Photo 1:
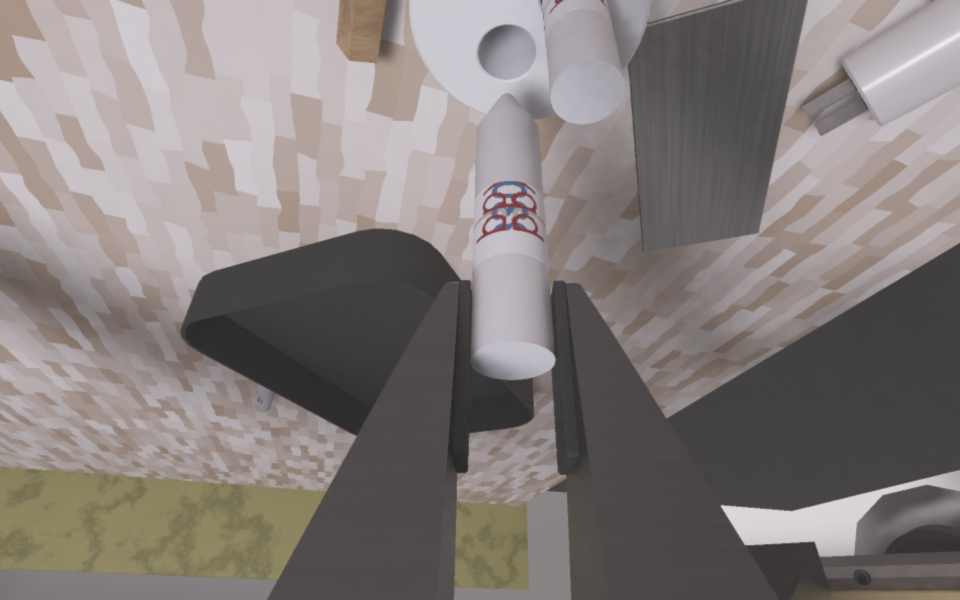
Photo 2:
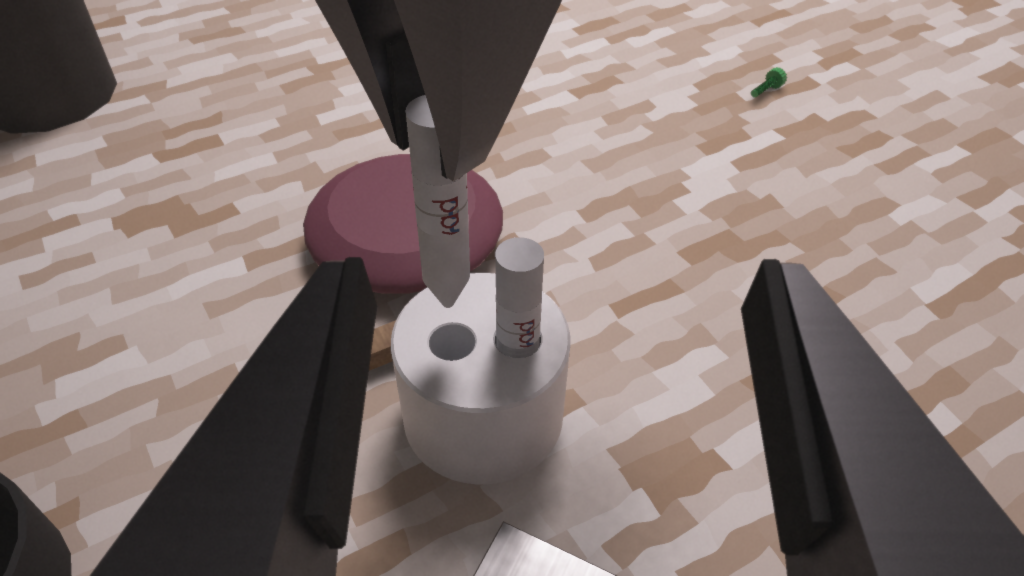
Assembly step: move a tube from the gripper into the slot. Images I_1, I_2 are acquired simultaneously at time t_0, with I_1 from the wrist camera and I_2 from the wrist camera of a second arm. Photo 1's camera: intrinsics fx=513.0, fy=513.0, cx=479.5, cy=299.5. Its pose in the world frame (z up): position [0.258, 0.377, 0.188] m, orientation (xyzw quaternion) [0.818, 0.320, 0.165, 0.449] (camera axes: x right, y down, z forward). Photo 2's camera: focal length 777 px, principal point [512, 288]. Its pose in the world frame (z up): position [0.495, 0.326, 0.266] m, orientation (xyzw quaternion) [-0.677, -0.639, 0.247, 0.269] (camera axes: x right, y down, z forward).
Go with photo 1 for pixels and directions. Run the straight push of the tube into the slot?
Yes. It's lined up and straight, so guide it straight in.
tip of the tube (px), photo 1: [506, 99]
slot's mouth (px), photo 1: [507, 54]
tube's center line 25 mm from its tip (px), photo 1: [508, 164]
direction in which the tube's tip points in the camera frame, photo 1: [0.02, -0.84, 0.55]
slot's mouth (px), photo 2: [452, 341]
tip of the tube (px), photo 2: [448, 303]
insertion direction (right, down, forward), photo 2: [-0.01, 0.68, 0.73]
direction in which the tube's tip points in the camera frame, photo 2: [-0.01, 0.68, 0.73]
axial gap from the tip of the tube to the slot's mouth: 20.1 mm
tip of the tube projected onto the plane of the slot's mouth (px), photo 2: [451, 341]
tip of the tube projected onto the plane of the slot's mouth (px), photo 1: [506, 55]
